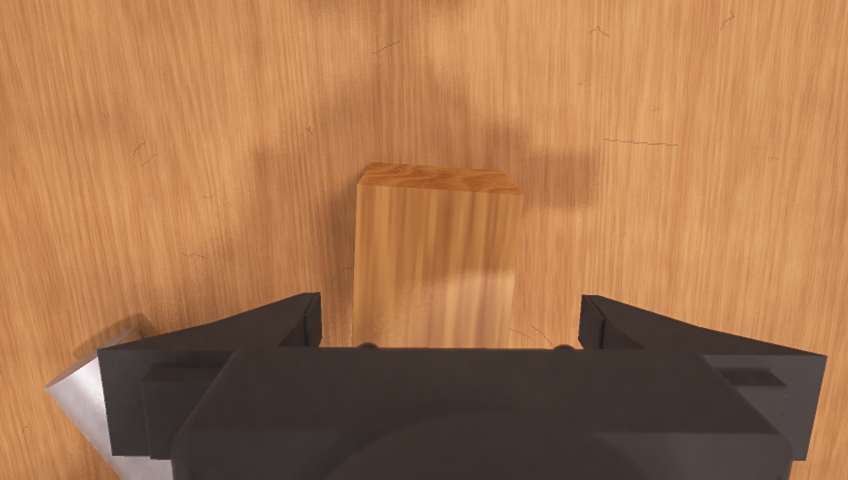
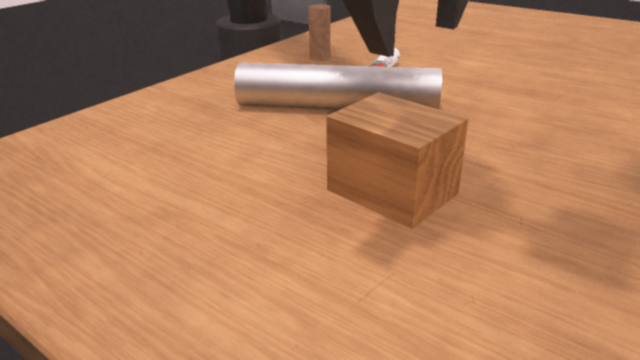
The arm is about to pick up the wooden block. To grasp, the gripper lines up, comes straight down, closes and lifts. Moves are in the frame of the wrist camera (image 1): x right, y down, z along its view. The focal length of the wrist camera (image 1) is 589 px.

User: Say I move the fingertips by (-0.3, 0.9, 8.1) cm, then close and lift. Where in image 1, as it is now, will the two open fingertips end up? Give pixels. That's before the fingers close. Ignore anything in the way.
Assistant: (349, 310) and (517, 311)

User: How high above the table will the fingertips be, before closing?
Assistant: 3.2 cm

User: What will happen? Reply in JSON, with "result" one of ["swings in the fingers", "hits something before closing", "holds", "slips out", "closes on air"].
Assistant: {"result": "holds"}
